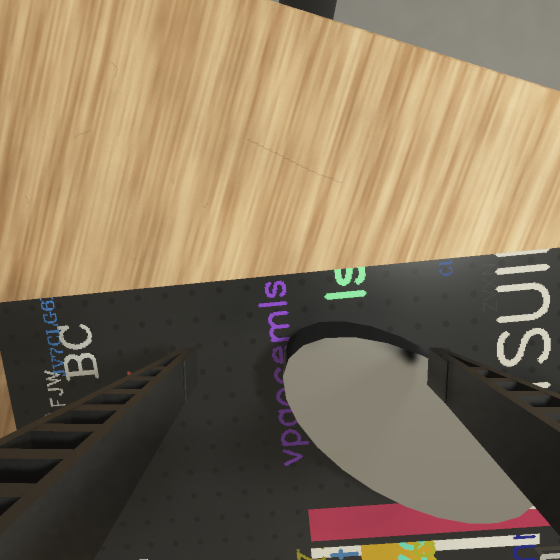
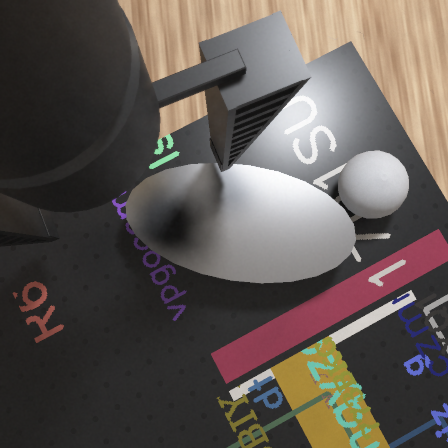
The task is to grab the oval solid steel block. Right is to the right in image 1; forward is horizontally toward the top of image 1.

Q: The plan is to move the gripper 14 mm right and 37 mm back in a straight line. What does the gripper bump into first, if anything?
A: Nothing
